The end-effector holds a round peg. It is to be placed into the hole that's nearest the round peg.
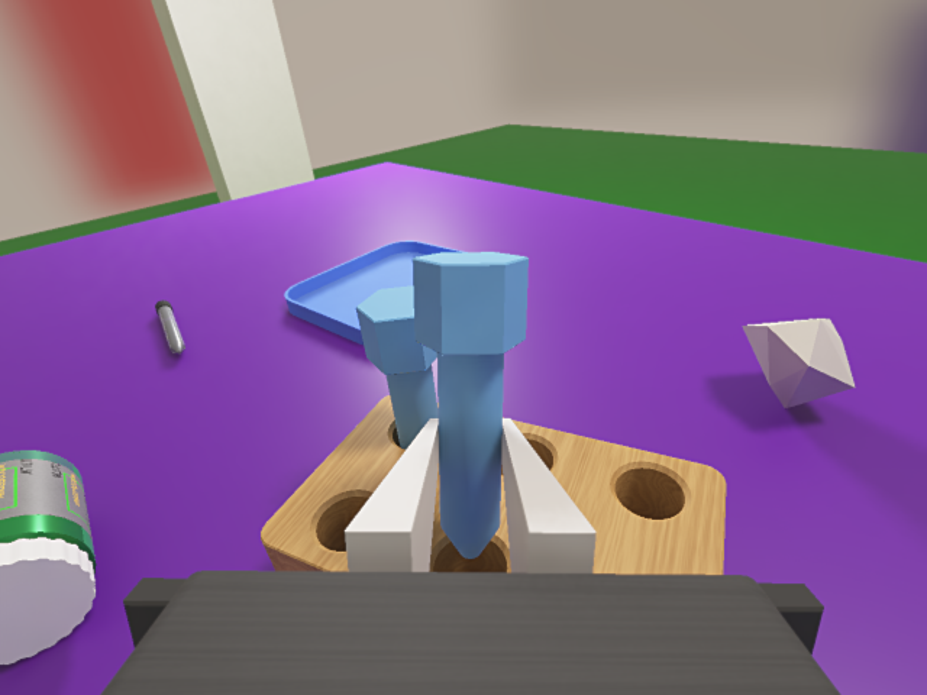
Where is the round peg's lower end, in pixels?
(470, 551)
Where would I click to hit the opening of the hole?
(469, 564)
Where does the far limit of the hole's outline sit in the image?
(465, 532)
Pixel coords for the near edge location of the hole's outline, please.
(473, 599)
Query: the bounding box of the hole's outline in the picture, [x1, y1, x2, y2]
[432, 532, 507, 600]
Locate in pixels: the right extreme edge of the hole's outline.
(506, 558)
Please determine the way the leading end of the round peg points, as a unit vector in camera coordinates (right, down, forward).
[0.00, 0.96, 0.29]
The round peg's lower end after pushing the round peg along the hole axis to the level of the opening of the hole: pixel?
(470, 558)
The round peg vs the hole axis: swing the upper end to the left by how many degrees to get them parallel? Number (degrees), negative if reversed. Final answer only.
+6
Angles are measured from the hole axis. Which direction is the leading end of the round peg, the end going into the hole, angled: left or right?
left
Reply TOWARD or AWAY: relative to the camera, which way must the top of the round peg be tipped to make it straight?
TOWARD
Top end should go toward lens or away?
toward
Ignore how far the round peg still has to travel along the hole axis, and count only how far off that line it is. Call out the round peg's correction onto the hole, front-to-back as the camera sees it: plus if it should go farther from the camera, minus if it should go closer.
-2.2 mm
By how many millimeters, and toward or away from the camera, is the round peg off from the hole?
2.2 mm away from the camera.
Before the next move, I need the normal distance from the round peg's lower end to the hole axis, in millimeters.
2.3 mm
